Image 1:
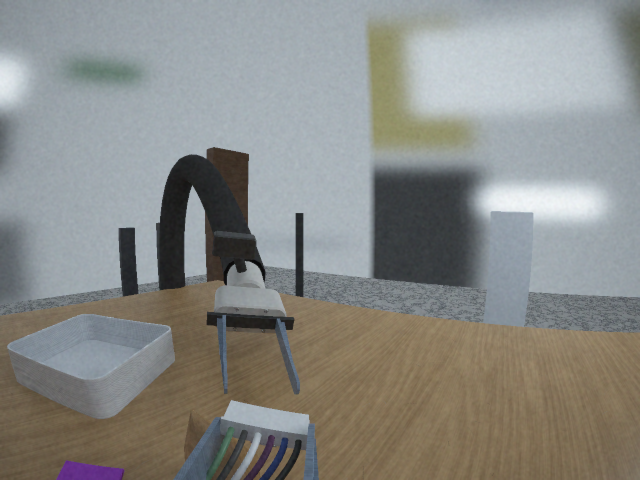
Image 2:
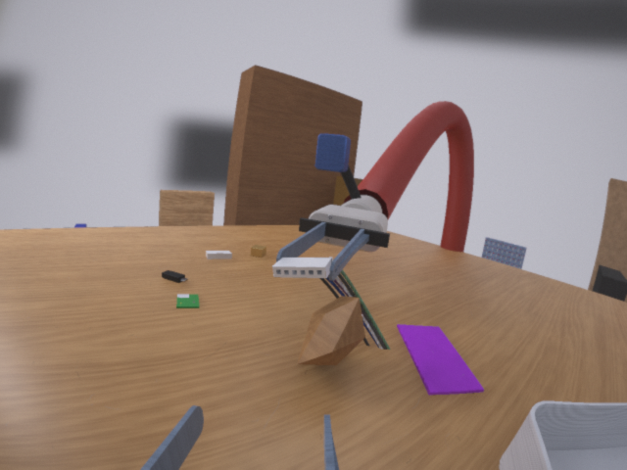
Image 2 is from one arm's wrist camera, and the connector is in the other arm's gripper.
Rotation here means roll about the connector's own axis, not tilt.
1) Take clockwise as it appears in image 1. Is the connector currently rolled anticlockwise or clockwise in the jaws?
Clockwise
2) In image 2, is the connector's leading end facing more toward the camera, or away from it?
Toward
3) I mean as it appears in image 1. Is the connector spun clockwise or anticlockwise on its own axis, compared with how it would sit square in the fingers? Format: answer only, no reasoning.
Clockwise
